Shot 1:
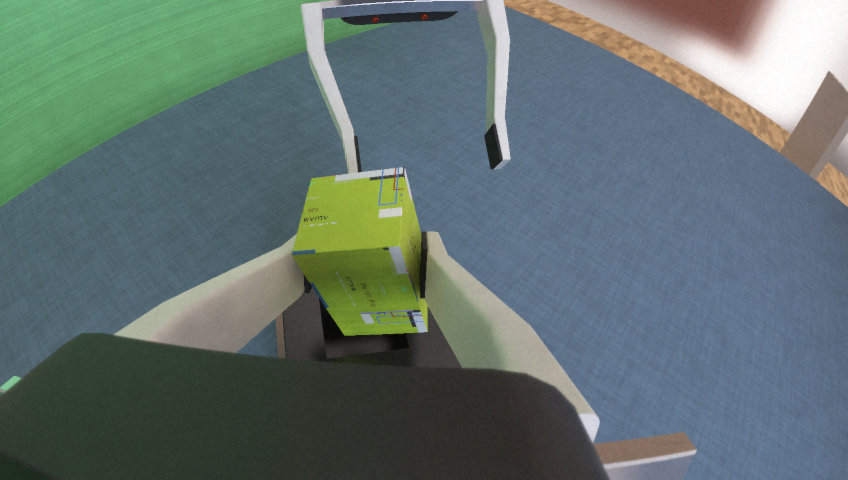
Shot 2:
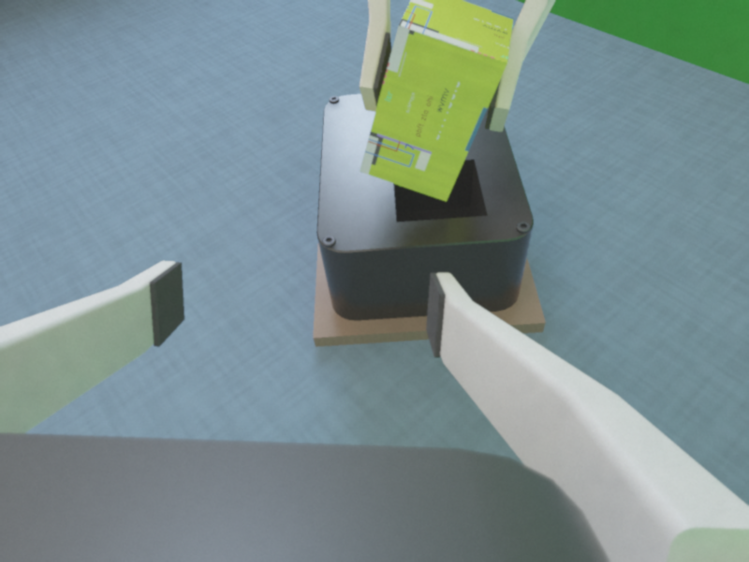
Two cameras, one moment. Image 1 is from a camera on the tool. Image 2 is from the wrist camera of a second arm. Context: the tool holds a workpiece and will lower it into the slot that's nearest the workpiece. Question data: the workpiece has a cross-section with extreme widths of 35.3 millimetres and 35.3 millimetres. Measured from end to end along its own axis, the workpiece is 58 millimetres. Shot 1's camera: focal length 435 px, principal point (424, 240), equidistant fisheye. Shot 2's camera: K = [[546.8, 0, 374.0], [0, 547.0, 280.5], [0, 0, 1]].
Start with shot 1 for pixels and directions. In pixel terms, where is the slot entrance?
(361, 318)
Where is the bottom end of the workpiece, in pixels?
(387, 297)
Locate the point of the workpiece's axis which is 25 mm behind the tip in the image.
(373, 265)
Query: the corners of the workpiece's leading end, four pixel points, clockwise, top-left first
(353, 267), (428, 261), (427, 332), (344, 335)
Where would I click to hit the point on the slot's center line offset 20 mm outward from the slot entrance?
(363, 293)
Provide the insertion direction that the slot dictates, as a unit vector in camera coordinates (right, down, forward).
[-0.15, 0.67, 0.73]
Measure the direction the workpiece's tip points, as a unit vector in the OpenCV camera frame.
[0.15, 0.62, 0.77]
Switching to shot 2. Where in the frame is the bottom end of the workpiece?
(411, 161)
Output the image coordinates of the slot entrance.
(437, 189)
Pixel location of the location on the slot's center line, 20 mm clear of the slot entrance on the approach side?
(437, 150)
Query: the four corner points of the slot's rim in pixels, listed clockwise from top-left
(391, 165), (474, 159), (487, 215), (396, 222)
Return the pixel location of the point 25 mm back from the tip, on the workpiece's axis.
(429, 107)
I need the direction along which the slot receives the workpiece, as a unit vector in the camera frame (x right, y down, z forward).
[0.07, 0.64, 0.76]
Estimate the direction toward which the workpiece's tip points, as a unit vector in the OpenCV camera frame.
[-0.23, 0.63, 0.74]
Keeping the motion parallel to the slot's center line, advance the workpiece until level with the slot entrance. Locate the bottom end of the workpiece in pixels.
(411, 190)
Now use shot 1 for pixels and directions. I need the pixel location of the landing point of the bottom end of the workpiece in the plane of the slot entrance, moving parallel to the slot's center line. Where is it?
(384, 316)
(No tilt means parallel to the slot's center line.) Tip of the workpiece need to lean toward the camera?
Yes
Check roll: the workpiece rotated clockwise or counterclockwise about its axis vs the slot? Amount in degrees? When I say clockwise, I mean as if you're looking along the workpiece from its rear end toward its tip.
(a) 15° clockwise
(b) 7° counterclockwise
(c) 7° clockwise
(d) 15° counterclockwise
a
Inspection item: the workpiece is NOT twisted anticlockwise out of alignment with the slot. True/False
True
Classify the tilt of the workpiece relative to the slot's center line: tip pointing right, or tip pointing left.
right
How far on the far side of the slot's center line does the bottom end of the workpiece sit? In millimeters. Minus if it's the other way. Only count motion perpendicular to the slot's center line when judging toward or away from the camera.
+2.2
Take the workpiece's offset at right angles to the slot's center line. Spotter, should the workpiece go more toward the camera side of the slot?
Yes
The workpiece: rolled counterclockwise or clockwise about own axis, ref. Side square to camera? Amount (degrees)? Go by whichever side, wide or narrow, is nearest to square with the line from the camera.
23° clockwise
